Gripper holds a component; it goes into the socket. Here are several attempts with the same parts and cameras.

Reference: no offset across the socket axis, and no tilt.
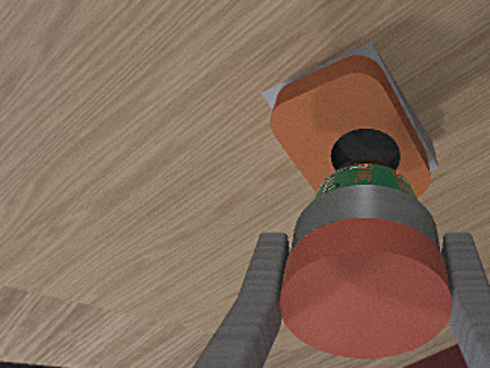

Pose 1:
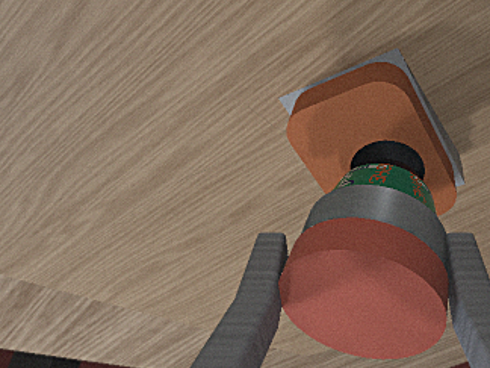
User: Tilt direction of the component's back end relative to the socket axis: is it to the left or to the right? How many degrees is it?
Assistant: 7° left
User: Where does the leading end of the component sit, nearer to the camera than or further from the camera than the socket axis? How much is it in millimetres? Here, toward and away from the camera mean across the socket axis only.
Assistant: 3 mm further
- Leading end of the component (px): (388, 186)
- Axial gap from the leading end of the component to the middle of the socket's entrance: 6 mm

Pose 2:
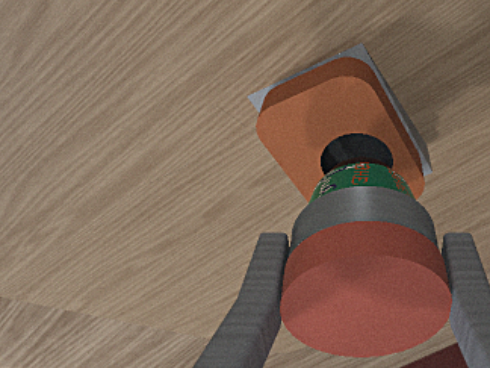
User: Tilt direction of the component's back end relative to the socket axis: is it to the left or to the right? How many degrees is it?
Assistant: 1° right
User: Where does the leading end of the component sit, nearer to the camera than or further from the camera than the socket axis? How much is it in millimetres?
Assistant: 2 mm further
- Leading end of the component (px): (361, 184)
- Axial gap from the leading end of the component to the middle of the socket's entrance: 11 mm

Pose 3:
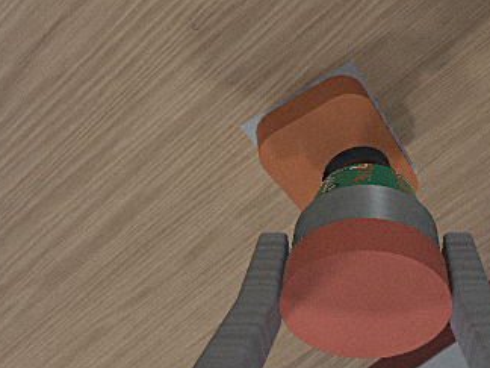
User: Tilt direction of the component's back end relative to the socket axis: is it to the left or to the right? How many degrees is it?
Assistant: 14° left
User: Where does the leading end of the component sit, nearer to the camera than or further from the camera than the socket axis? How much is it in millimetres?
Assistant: 6 mm nearer
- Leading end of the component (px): (365, 186)
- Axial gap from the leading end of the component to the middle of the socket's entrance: 15 mm

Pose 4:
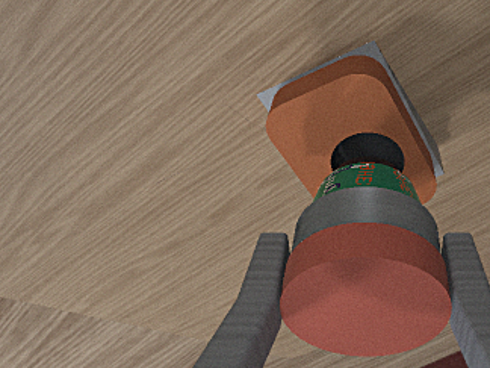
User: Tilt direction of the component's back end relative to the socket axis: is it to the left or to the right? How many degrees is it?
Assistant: 1° left
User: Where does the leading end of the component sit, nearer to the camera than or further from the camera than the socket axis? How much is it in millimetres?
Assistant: 3 mm further
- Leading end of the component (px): (367, 182)
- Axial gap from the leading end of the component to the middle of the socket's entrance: 8 mm

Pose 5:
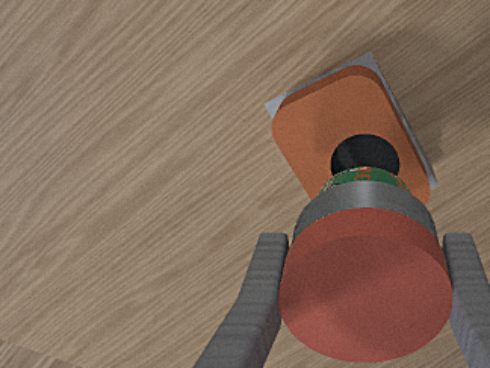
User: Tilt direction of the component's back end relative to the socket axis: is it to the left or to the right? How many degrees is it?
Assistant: 1° right
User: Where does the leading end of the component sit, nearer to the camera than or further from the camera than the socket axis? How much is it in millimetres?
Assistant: 4 mm further
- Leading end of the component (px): (364, 194)
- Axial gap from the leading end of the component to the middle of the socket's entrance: 18 mm

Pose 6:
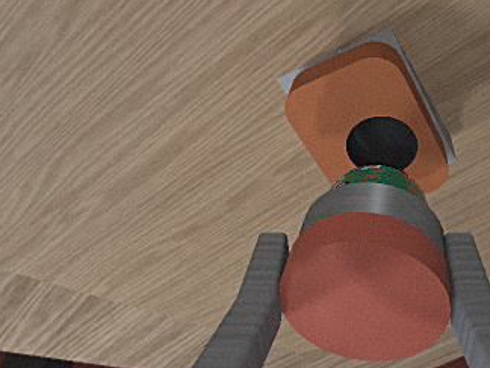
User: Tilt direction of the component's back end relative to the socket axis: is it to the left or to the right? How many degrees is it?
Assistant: 4° left
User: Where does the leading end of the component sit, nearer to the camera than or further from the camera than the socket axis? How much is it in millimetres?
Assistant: 9 mm further
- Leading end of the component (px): (379, 190)
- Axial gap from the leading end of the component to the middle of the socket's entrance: 17 mm

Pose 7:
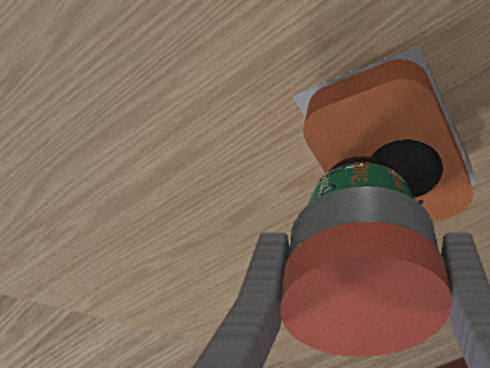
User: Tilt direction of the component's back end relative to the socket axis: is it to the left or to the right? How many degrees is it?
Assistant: 2° right
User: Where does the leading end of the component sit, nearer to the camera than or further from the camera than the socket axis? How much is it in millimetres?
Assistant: 3 mm further
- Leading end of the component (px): (360, 183)
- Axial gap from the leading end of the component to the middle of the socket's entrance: 2 mm
